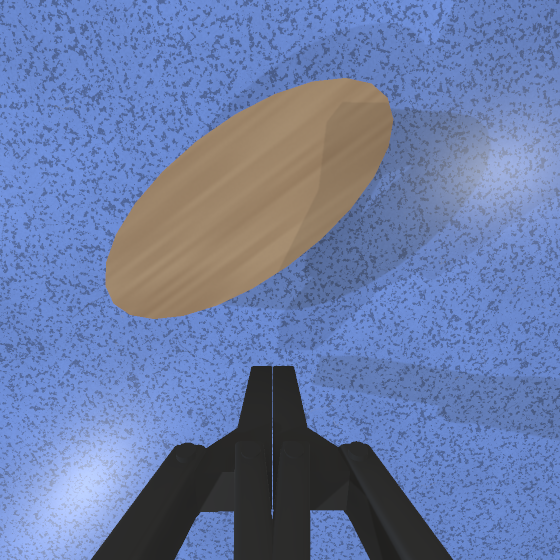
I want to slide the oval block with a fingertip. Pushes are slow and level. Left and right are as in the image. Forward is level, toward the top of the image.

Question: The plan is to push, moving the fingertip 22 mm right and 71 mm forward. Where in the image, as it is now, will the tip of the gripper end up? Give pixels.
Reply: [341, 171]

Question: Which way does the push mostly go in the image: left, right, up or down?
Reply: up

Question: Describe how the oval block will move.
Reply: It slides, and turns counterclockwise by about 20° (seen from above).
